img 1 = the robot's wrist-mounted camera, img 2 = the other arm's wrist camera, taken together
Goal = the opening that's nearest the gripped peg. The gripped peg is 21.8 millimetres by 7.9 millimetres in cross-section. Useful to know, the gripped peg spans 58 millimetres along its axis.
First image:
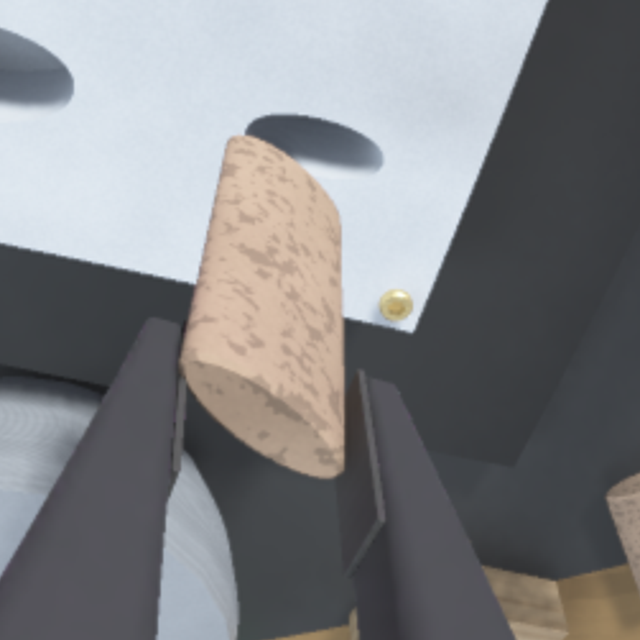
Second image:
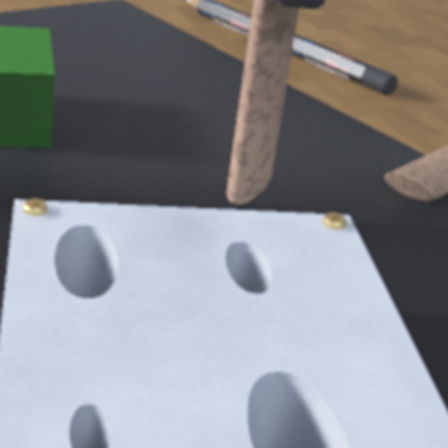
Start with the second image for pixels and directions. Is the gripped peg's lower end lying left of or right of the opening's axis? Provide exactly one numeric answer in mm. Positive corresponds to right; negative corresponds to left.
-2.5
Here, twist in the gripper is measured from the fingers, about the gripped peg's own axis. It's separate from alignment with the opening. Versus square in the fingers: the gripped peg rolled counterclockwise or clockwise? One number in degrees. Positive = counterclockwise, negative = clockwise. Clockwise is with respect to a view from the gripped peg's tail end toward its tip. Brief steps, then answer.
Across its tip, its midline runs from x=236, y=179 to x=263, y=187
Square in the fingers, that would run from x=235, y=182 to x=264, y=184
So it's rolled about 23° clockwise
Final answer: -23
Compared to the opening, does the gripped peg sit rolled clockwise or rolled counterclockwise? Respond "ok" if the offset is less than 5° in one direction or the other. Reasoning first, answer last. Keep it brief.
Across its tip, its midline runs from x=236, y=179 to x=263, y=187
Matched to the opening, that would run from x=235, y=182 to x=264, y=183
So it's rolled about 27° clockwise
Final answer: clockwise
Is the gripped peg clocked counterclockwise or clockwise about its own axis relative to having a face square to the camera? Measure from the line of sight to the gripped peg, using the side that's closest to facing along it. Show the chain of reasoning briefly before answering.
Across its tip, its midline runs from x=236, y=179 to x=263, y=187
Square to the camera, that would run from x=235, y=181 to x=264, y=185
So it's rolled about 14° clockwise
Final answer: clockwise
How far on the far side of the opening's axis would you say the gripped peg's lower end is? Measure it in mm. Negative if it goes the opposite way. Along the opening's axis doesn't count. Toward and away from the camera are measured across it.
-8.2
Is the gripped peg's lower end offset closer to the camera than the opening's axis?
yes
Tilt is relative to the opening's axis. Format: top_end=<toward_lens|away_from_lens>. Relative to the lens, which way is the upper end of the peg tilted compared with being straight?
top_end=toward_lens
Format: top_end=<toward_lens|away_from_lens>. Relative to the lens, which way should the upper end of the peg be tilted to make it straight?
top_end=away_from_lens
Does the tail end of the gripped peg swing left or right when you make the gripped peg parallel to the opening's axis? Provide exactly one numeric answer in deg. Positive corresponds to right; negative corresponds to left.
0
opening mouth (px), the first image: x=315, y=147
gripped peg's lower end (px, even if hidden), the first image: x=284, y=182
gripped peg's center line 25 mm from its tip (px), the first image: x=277, y=265
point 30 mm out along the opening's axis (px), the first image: x=326, y=231
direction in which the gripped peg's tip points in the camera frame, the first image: [0.06, -0.59, 0.80]
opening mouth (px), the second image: x=248, y=266
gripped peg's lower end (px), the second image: x=249, y=183
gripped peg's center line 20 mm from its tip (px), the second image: x=262, y=103
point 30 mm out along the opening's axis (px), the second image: x=265, y=155
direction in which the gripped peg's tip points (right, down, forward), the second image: [-0.08, 0.85, 0.52]
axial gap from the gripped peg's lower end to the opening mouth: 26.2 mm
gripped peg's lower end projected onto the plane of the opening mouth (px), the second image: x=235, y=282
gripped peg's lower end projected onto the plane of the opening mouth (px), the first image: x=279, y=114
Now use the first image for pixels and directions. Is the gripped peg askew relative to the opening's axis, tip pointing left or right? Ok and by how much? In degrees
4° right
